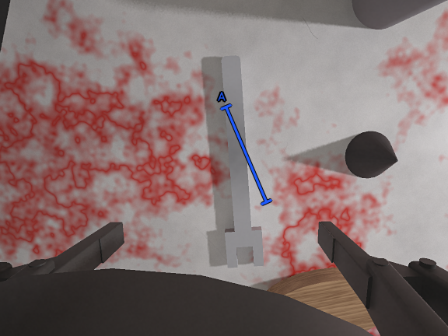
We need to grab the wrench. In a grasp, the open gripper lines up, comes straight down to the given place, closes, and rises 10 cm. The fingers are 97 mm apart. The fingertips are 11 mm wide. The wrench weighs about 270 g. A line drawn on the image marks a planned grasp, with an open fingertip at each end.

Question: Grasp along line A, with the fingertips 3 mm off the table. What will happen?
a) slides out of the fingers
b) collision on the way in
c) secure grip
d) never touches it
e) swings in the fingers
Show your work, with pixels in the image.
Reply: Open fingertips: (226, 107) and (266, 202)
Way in: a finger hits the wrench at (224, 106).
Answer: b
